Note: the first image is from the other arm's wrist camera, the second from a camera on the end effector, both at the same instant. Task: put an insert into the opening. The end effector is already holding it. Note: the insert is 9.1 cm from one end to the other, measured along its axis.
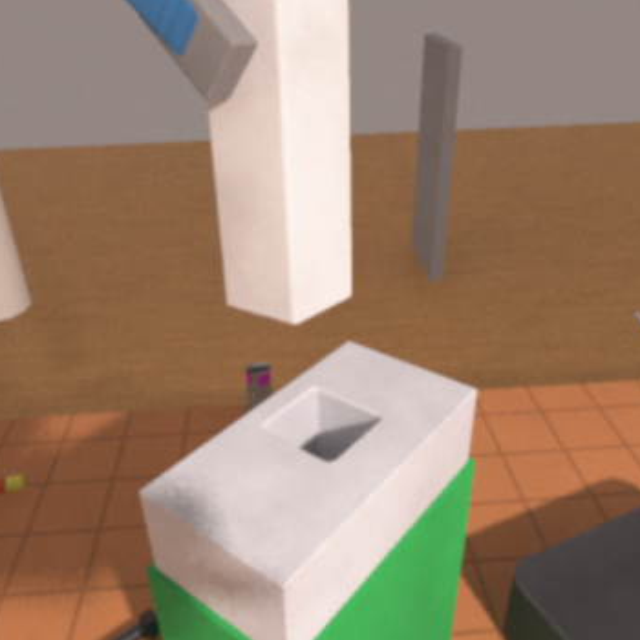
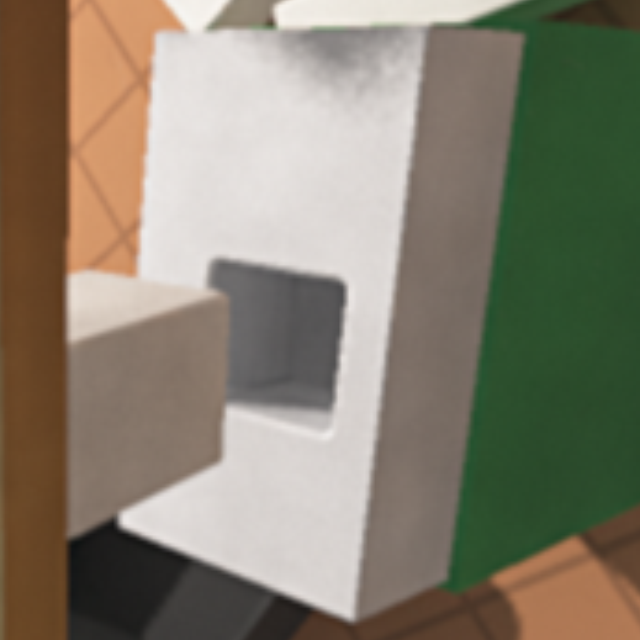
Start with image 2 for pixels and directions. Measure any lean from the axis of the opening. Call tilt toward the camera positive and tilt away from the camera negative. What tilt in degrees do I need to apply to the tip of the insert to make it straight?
+3°
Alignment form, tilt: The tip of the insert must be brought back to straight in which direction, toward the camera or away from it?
The tip must be brought back 3° toward the camera.
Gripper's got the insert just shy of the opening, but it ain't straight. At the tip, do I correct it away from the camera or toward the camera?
Toward
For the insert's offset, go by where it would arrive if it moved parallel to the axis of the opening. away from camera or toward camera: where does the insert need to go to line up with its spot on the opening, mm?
away from camera, 9.4 mm
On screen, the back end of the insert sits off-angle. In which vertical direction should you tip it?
Up
